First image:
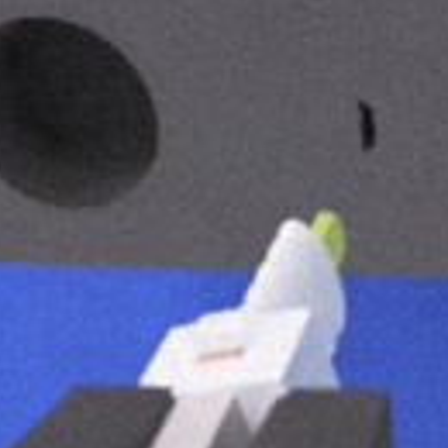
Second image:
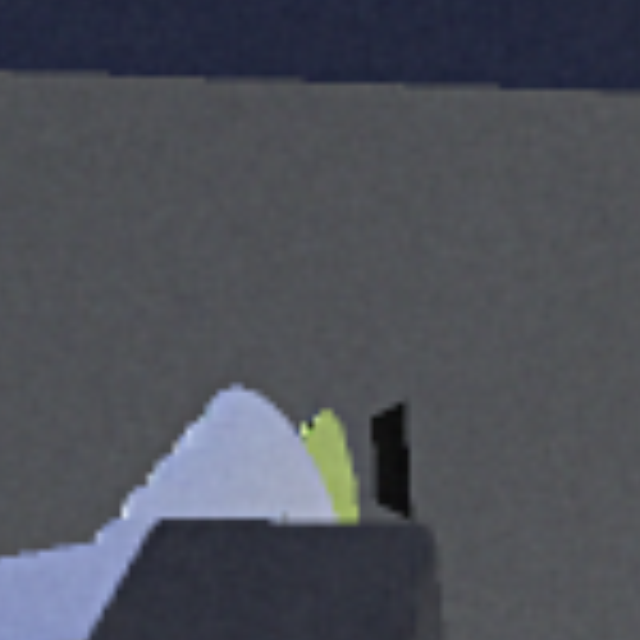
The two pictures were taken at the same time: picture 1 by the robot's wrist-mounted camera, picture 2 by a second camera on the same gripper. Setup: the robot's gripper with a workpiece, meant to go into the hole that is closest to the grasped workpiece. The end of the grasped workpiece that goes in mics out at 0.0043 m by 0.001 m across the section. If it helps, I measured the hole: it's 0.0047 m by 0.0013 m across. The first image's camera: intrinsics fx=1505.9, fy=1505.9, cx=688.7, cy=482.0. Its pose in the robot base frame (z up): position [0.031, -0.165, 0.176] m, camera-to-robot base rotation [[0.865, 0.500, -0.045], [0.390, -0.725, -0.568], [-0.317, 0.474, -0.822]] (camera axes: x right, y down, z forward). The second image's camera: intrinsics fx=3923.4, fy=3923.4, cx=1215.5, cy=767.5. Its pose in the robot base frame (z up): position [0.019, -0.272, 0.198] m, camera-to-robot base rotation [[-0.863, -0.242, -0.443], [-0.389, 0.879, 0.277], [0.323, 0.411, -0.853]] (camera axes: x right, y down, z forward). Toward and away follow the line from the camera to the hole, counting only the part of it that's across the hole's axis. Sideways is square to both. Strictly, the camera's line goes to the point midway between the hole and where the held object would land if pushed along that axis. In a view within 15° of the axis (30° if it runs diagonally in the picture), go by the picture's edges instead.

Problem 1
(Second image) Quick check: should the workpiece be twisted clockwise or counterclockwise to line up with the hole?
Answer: clockwise
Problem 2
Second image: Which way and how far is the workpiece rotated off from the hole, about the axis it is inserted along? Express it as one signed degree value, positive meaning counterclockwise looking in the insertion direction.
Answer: +12°
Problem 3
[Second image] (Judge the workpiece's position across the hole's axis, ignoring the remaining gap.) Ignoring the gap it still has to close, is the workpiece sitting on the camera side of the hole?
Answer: Yes
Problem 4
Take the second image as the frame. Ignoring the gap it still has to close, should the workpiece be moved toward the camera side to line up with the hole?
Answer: No
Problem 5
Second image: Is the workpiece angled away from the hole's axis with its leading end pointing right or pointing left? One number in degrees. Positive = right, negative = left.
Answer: +2
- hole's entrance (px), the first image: x=367, y=126
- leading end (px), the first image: x=338, y=223
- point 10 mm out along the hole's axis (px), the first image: x=345, y=163
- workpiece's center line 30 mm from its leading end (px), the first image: x=251, y=413
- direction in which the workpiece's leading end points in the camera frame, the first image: [0.01, -0.57, 0.82]
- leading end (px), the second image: x=341, y=452
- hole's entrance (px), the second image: x=391, y=461
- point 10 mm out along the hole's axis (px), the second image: x=338, y=562
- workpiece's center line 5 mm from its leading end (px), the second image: x=310, y=495
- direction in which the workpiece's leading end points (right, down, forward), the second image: [-0.01, -0.36, 0.93]
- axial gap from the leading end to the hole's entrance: 11.6 mm
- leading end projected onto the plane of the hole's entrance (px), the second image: x=403, y=341
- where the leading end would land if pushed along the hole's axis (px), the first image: x=363, y=176
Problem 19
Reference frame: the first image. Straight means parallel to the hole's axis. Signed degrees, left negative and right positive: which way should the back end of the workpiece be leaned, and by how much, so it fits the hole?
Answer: -2°
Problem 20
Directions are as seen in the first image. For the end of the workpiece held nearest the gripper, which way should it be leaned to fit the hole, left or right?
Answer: left
